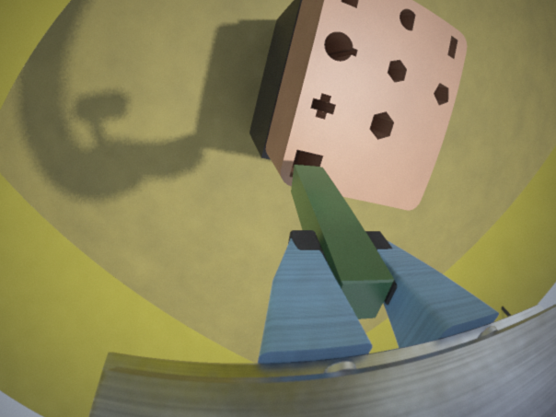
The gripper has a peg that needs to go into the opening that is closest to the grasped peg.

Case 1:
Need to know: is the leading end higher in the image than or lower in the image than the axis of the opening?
Lower

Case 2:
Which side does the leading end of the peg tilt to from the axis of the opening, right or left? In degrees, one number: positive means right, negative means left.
5

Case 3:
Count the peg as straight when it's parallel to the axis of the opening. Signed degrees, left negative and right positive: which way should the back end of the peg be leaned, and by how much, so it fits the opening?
+5°

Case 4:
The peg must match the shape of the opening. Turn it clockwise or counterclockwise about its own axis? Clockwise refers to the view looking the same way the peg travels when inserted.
Clockwise

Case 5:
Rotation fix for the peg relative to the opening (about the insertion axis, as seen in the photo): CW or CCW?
CW

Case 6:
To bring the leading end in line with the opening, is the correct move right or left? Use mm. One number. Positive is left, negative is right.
-3.2

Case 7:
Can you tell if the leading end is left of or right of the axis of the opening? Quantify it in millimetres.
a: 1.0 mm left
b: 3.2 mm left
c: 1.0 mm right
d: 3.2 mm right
b

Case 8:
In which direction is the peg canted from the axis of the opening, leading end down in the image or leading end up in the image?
Up

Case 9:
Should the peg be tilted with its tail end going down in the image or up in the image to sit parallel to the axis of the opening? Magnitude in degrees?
Up, 2°

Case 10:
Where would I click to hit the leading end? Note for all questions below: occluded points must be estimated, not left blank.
(306, 179)

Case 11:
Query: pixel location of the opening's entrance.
(306, 166)

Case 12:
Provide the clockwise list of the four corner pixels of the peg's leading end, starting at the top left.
(294, 165), (321, 167), (317, 192), (291, 190)

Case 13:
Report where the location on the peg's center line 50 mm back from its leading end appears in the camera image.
(331, 232)

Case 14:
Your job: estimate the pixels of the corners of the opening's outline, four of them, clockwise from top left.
(296, 149), (323, 155), (315, 182), (289, 176)

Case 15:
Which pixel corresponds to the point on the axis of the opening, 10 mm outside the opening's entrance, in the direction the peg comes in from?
(311, 171)

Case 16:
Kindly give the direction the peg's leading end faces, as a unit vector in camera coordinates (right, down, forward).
[-0.02, -0.47, 0.88]

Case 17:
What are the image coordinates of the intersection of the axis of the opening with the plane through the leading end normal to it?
(312, 173)

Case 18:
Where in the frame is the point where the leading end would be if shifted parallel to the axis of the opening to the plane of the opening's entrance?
(300, 171)

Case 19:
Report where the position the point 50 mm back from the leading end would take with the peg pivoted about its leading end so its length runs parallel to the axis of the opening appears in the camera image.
(344, 227)
